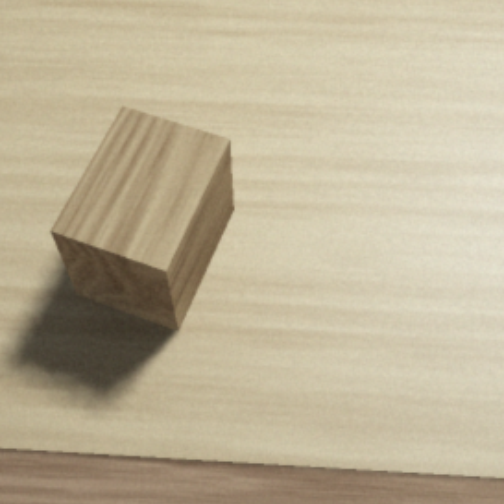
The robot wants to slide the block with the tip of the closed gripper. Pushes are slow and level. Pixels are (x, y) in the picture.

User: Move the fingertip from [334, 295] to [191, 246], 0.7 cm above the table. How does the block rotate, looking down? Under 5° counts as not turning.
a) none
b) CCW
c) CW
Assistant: a
